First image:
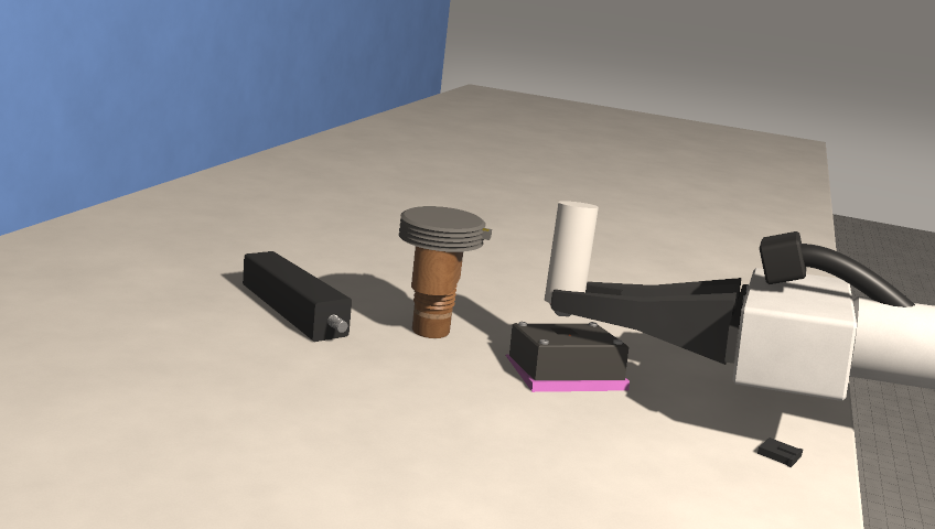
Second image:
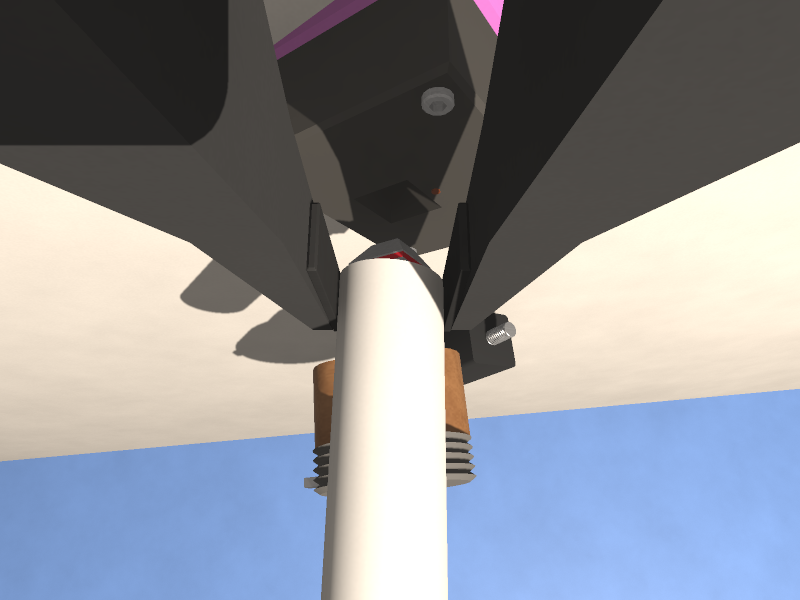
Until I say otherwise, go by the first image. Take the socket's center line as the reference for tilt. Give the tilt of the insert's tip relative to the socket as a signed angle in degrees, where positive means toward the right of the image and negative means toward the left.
-2°

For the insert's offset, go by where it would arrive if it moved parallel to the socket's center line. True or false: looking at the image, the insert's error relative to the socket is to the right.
False

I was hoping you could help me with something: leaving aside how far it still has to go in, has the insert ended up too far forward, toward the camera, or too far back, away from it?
back
